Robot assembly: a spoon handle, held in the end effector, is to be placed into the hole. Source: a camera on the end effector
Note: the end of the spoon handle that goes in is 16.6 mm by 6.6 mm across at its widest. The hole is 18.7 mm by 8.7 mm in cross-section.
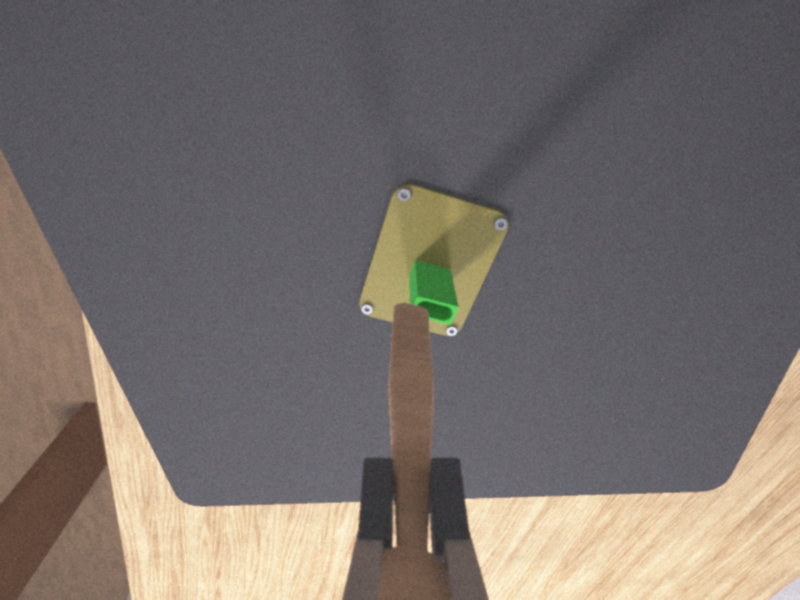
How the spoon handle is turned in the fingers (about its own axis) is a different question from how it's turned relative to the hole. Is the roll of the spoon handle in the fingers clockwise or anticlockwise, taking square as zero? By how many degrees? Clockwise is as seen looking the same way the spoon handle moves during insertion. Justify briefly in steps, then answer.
Across its leading end, its midline runs from (400, 305) to (420, 309)
Square in the fingers, that would run from (400, 307) to (421, 307)
So it's rolled about 13° clockwise
Answer: Clockwise, 13°
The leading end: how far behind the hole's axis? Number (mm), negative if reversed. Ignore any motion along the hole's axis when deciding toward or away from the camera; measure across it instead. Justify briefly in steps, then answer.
Leading end at (410, 307), hole at (434, 310)
Gap along the axis ≈ 5.4 mm
Pushed straight in, it lands at (410, 301)
Its miss has a component of 11.2 px toward the viewer
Scale that way ≈ 1.72 px/mm
Offset = 11.2 / 1.72 = 6.5 mm
Answer: -6.5
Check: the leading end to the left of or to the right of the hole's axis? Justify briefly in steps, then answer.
Leading end at (410, 307), hole at (434, 310)
Gap along the axis ≈ 5.4 mm
Pushed straight in, it lands at (410, 301)
Its miss has a component of 22.9 px to the left
Scale that way ≈ 2.05 px/mm
Offset = 22.9 / 2.05 = 11.2 mm
Answer: Left
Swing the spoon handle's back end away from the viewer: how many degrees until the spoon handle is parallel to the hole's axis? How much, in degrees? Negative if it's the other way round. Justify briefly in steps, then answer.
Leading end at (410, 307)
50 mm back along its center line: (411, 370)
If it were straight, that would be at (413, 379)
The difference has a component of 8.7 px toward the viewer
At about 2.02 px/mm, that's 8.7 / 2.02 = 4.3 mm
Its back end leans asin(4.3 / 50) = 5° that way, so its leading end points away from the viewer
Answer: +5
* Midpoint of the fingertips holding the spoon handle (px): (411, 478)
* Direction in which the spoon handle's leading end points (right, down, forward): [0.02, -0.45, 0.89]
